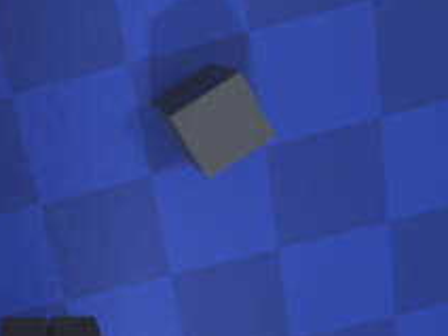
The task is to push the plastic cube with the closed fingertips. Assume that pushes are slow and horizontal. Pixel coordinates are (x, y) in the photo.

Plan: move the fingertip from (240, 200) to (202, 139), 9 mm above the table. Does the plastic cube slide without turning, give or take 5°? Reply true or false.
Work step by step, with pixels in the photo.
In the photo, it goes mostly up.
The center of mass is at (209, 118).
The push's line passes left of the center of mass.
Pushing up, left of the center of mass, turns it clockwise.
Answer: false
